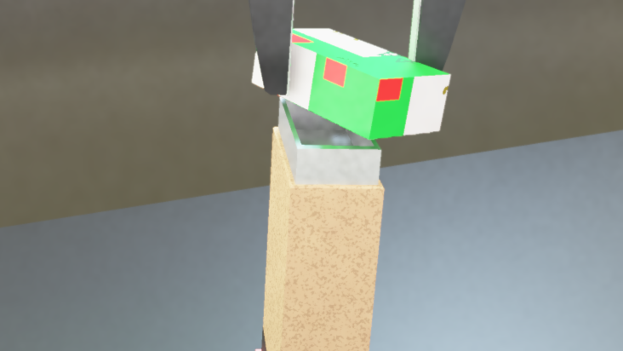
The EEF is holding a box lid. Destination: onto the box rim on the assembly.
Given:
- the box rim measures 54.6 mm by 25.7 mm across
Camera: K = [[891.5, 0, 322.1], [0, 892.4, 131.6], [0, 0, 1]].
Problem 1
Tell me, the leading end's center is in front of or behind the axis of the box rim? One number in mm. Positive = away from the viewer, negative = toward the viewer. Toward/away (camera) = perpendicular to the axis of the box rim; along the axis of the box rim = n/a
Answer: 5.9
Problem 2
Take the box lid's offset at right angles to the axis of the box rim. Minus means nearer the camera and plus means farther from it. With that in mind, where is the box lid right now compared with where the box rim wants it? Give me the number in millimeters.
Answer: +5.9 mm
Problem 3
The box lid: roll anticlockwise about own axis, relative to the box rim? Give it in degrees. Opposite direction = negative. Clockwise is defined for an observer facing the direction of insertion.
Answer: 32
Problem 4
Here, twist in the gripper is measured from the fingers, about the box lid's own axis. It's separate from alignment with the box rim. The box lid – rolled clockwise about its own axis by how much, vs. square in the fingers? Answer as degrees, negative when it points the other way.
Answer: -32
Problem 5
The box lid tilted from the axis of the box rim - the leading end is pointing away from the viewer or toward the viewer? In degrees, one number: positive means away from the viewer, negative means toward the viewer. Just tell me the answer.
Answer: -1
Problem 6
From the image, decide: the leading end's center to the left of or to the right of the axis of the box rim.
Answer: right
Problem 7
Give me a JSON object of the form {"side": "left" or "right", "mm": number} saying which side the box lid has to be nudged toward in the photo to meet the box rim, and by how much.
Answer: {"side": "left", "mm": 4.8}
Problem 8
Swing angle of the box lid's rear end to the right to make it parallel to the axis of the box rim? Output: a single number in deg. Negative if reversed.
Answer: -5
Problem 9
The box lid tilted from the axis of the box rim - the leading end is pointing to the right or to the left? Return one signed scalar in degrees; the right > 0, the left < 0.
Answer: -5
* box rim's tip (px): [326, 121]
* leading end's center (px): [342, 106]
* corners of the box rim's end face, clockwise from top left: [279, 97], [350, 98], [381, 149], [297, 148]
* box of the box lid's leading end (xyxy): [252, 79, 439, 140]
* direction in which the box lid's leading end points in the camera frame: [-0.15, 0.94, 0.30]
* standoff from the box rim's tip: 3.8 mm
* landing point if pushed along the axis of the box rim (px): [341, 117]
